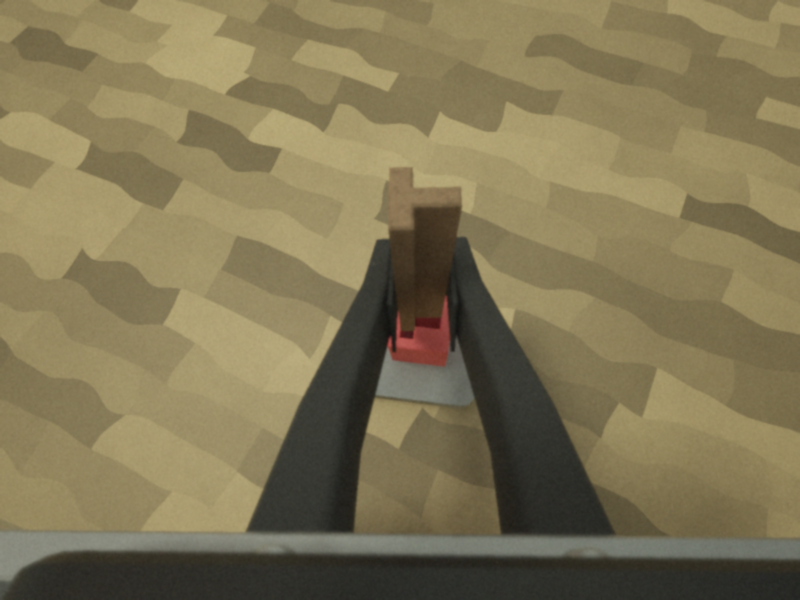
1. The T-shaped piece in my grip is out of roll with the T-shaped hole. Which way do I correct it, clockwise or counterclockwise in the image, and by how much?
Clockwise, by 7.5°.
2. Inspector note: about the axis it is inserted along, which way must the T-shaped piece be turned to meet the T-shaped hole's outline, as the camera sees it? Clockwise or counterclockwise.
clockwise
